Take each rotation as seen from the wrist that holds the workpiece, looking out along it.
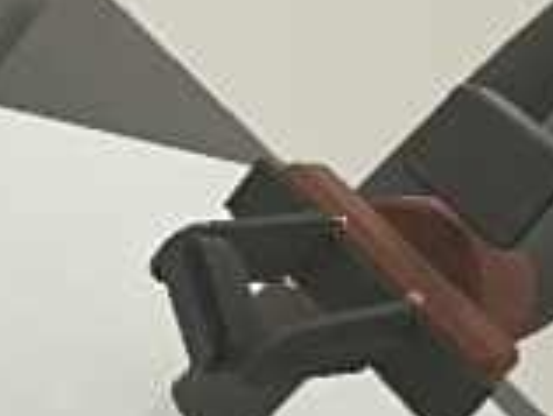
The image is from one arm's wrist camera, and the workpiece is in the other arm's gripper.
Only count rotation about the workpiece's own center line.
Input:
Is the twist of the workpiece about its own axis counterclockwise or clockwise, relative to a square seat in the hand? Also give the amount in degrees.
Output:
Counterclockwise, 25°
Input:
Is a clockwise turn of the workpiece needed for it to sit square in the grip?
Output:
Yes
